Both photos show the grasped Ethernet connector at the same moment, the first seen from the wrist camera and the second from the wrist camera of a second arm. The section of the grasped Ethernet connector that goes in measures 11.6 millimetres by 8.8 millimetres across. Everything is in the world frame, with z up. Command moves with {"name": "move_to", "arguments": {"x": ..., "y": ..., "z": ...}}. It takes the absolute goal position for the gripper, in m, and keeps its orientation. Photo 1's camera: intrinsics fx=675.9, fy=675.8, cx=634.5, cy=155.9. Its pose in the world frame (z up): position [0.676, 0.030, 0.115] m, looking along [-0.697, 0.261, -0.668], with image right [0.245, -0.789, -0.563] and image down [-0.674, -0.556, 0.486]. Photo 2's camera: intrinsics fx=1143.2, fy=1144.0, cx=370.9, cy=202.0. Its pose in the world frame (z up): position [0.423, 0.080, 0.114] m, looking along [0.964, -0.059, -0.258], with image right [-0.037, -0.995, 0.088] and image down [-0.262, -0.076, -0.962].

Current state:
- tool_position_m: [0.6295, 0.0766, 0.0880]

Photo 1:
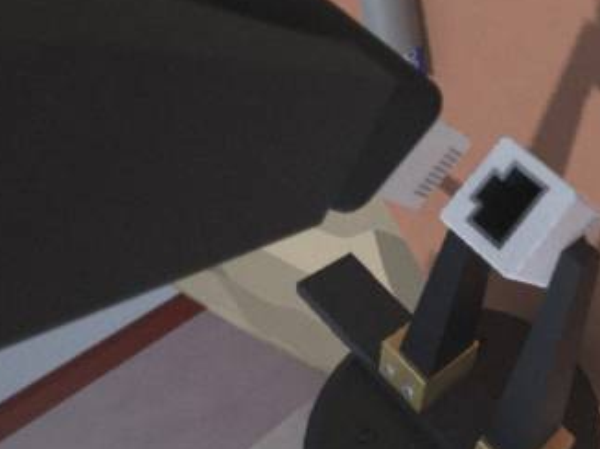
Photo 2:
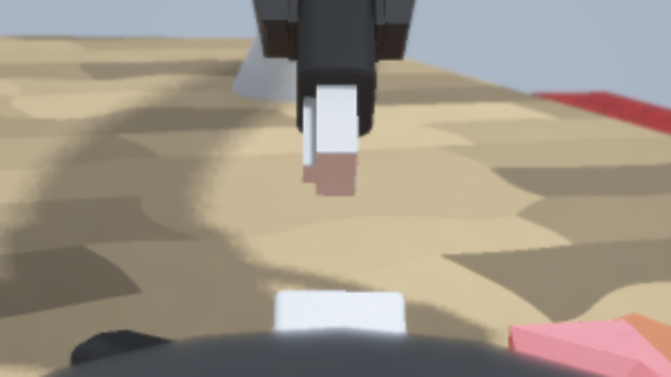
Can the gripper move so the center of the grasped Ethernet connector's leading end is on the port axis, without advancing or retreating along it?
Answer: {"name": "move_to", "arguments": {"x": 0.6295, "y": 0.0766, "z": 0.0880}}
